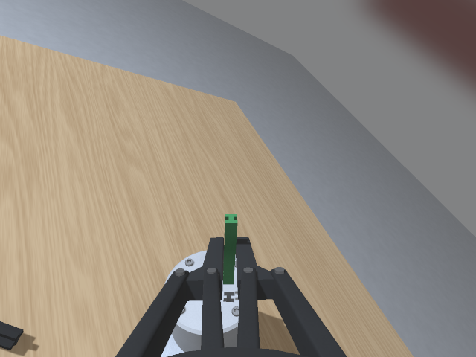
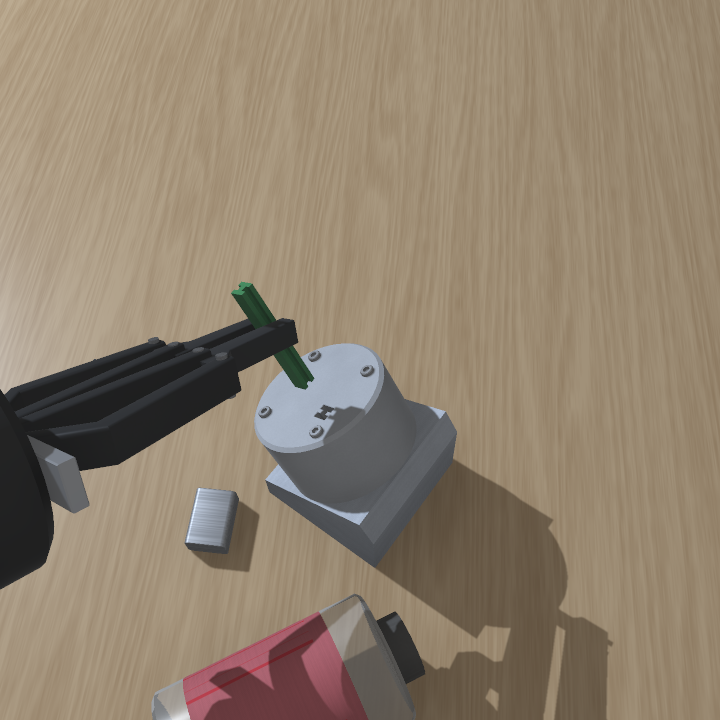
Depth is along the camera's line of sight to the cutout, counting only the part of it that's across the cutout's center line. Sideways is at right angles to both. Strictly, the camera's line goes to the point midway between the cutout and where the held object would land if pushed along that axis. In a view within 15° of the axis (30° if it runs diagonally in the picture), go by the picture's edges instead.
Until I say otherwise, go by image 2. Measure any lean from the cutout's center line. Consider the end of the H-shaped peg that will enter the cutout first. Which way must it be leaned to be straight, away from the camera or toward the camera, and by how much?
Toward the camera, 1.9°
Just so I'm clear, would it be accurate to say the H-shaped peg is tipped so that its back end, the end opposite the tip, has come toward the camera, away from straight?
Yes
